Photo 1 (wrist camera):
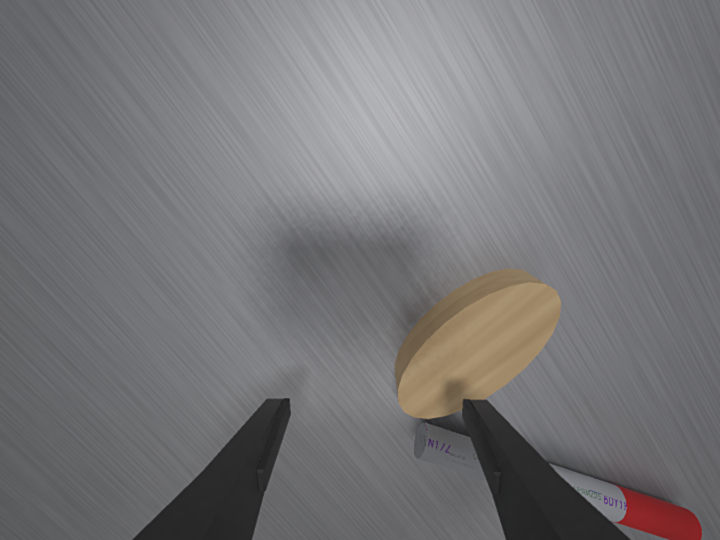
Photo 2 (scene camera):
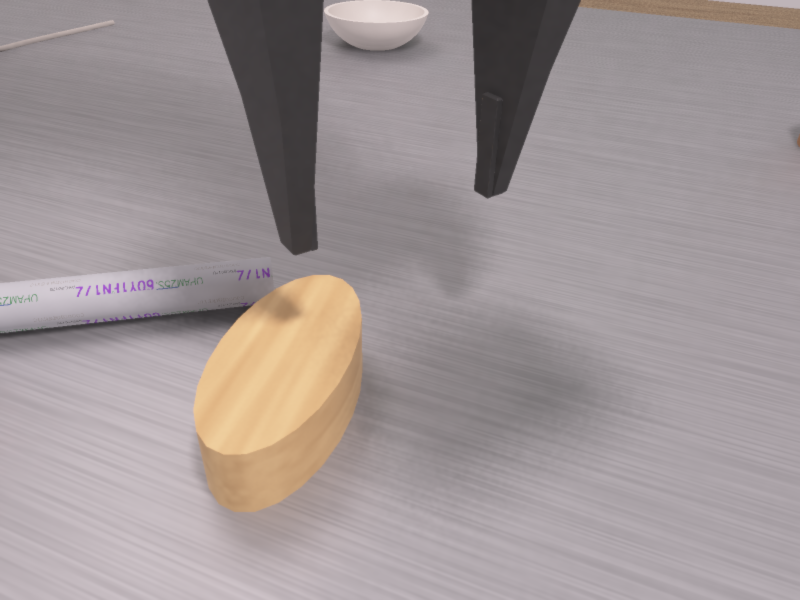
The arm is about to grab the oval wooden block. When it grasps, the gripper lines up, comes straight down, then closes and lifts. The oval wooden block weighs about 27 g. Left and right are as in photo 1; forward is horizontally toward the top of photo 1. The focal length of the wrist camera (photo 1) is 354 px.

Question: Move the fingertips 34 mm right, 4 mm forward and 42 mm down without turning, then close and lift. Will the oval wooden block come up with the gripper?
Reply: No
